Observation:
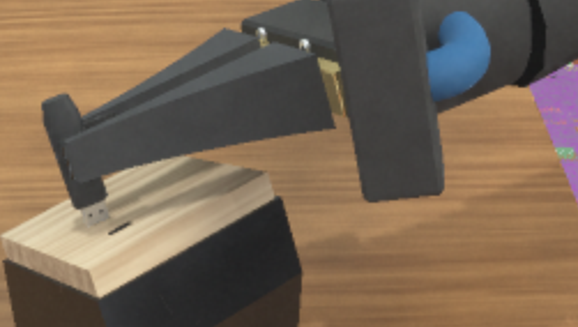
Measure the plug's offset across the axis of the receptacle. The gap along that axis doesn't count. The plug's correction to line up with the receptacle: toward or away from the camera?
Toward
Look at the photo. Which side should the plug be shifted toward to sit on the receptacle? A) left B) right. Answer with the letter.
B
